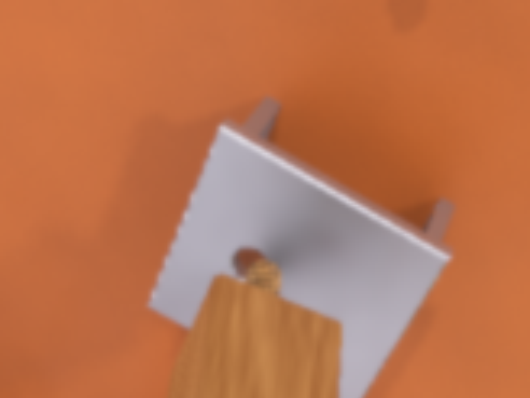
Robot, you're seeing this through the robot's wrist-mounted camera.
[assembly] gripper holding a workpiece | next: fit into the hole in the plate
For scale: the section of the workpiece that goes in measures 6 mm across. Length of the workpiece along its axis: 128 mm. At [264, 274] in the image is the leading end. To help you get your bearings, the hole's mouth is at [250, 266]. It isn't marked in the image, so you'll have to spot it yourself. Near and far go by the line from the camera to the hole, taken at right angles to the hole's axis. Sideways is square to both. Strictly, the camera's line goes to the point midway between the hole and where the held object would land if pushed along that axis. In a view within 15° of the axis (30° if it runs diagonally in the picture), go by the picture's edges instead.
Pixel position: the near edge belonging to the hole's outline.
[258, 252]
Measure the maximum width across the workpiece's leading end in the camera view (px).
34
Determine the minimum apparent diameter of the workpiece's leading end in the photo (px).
30
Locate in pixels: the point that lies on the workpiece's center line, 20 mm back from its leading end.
[257, 339]
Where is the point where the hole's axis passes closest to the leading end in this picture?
[246, 272]
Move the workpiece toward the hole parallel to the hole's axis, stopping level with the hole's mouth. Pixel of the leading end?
[268, 268]
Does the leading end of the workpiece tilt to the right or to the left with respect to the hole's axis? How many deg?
12 degrees left
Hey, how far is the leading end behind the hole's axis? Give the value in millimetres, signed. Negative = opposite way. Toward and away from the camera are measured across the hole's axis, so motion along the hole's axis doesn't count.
-2
